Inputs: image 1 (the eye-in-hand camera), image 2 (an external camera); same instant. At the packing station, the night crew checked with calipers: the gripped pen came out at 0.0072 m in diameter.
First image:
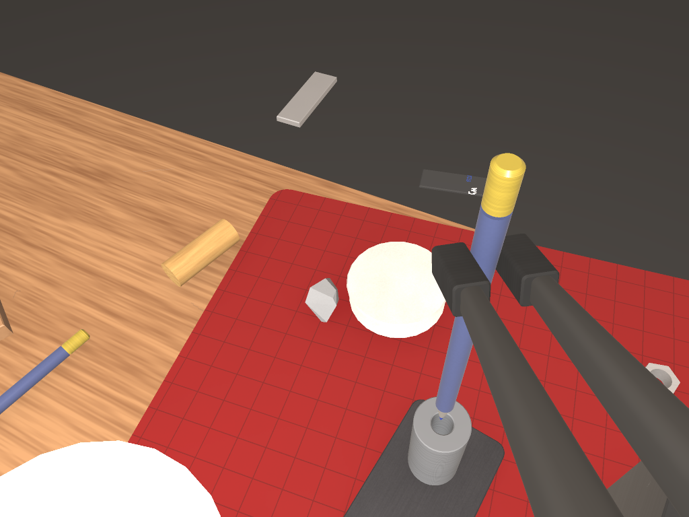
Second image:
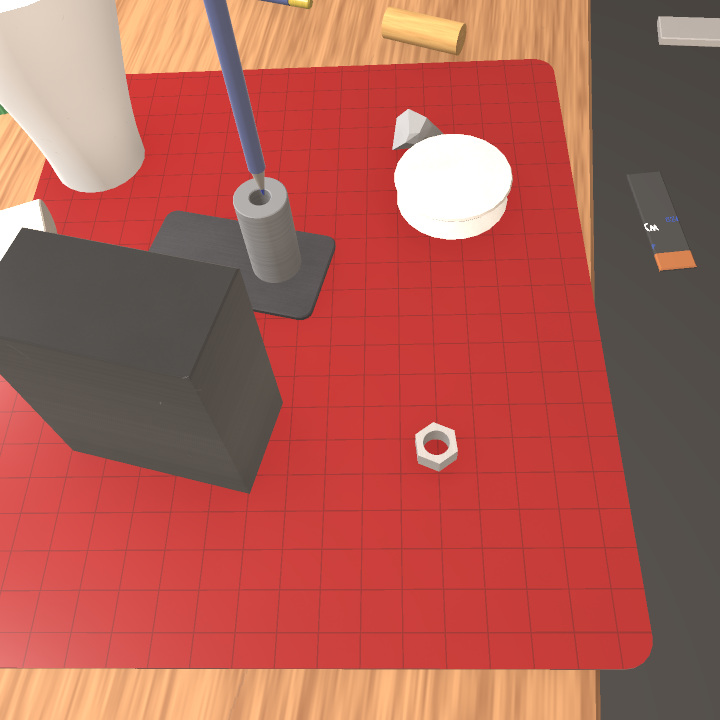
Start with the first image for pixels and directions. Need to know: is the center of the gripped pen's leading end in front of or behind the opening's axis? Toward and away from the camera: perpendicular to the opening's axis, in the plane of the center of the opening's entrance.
behind
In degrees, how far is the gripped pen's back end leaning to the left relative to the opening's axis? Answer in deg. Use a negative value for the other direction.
-0.2
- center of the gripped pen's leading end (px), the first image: (440, 419)
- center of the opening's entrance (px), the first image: (442, 423)
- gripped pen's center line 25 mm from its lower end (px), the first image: (447, 394)
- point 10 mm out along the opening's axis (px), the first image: (445, 413)
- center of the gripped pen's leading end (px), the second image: (263, 194)
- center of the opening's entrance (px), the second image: (260, 196)
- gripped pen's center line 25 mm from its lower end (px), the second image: (252, 151)
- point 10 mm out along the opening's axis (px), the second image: (255, 180)
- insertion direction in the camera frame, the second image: [0.05, 0.51, 0.86]
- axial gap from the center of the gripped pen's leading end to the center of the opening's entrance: 0.2 mm
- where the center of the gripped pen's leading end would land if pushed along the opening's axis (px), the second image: (263, 194)
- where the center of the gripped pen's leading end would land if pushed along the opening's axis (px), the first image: (440, 419)
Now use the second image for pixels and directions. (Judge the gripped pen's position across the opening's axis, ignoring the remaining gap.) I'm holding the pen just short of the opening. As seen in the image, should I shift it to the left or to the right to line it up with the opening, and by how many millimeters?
To the left, 1.7 mm
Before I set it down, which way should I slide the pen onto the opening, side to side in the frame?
Left
